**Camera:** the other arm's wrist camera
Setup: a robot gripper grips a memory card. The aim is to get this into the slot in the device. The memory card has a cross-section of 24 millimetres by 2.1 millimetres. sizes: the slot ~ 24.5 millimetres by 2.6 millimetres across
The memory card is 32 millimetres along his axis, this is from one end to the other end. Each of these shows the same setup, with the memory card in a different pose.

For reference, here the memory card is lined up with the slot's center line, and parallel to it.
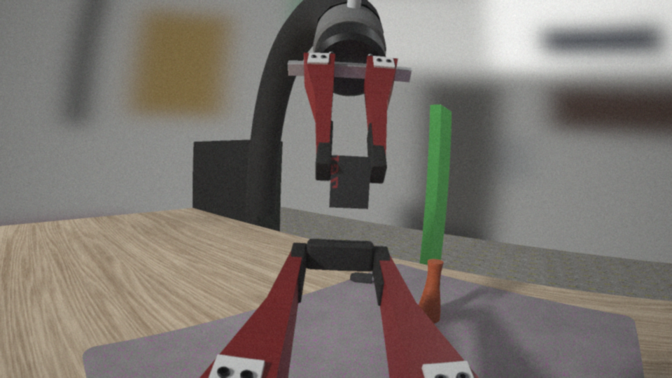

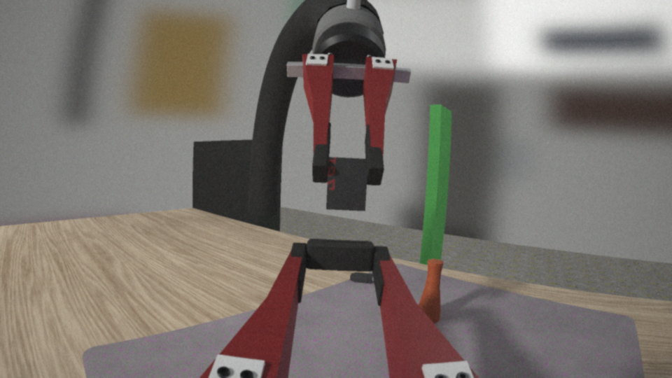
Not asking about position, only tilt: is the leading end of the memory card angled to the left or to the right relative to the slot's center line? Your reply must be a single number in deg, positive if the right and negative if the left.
0
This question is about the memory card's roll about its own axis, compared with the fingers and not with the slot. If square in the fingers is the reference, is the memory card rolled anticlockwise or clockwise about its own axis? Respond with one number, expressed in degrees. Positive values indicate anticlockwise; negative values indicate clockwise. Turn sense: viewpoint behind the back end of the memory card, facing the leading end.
0
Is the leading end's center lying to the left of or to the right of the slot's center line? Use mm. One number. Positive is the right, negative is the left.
-1.8
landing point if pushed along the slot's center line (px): (343, 242)
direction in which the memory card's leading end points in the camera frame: [-0.05, 0.99, 0.10]
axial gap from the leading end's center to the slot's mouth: 20.3 mm

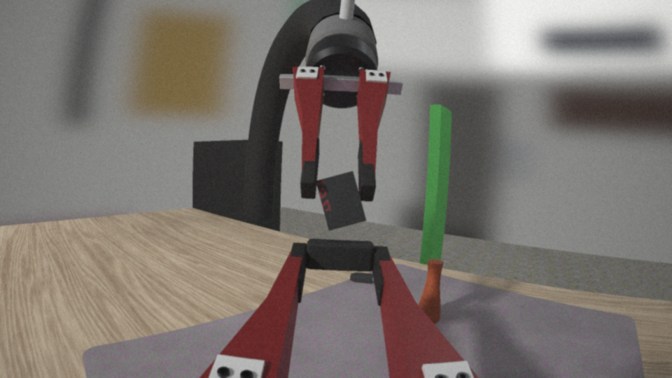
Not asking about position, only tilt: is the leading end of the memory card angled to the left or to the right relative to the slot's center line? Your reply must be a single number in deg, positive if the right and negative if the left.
18
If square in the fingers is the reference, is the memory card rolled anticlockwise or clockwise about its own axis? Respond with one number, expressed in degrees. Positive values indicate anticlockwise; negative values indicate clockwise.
-1
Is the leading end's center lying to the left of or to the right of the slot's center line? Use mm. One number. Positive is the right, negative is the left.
0.0
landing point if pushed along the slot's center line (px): (346, 242)
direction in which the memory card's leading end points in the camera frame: [0.26, 0.96, -0.05]
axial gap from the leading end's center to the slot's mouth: 10.6 mm

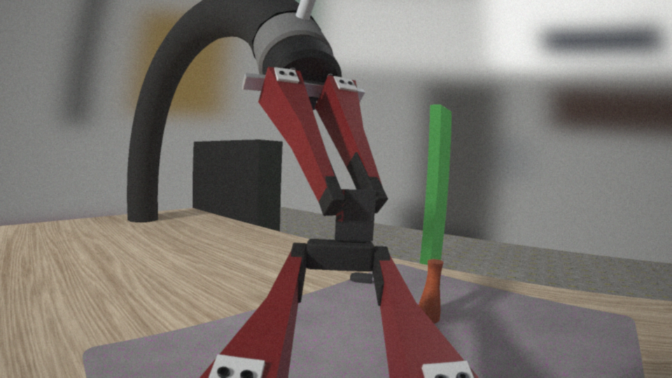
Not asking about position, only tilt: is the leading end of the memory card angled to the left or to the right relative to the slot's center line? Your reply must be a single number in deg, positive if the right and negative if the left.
0
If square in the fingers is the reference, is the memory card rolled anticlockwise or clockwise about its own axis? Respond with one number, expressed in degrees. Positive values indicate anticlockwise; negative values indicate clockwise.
-24
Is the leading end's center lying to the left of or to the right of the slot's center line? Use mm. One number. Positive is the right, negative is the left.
4.3
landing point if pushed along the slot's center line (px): (353, 242)
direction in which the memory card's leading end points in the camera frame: [-0.05, 0.99, 0.10]
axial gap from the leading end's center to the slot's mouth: 1.2 mm

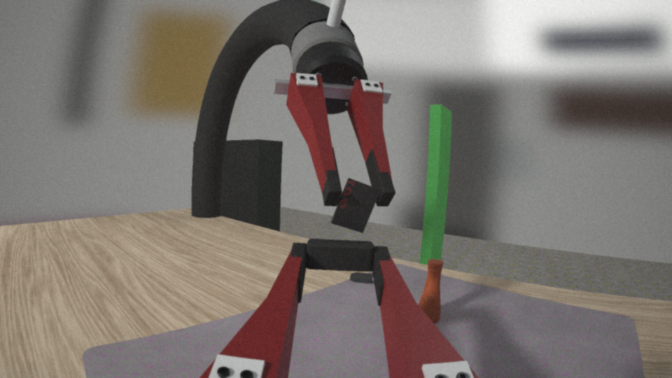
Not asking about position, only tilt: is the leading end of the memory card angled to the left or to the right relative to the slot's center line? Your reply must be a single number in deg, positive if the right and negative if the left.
-19
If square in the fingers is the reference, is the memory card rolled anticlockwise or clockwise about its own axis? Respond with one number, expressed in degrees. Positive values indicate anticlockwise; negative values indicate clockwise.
1
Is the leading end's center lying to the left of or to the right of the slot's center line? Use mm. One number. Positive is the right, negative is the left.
-0.4
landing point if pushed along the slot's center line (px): (346, 235)
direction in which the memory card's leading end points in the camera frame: [-0.37, 0.92, 0.11]
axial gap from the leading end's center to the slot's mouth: 5.4 mm

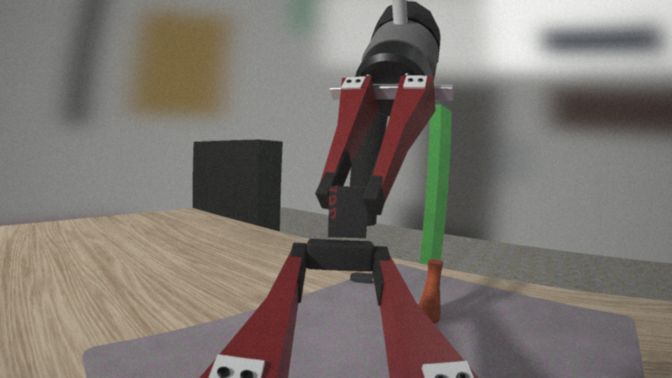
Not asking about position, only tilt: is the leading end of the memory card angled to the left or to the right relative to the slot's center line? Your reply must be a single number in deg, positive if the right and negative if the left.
1
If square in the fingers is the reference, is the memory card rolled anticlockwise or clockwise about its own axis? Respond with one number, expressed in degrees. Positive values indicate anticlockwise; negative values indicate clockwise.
24
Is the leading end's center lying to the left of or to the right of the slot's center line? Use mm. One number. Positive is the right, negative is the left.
0.0
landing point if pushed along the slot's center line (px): (346, 241)
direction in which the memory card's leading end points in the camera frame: [-0.04, 0.99, 0.10]
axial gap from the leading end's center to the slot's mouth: 2.9 mm
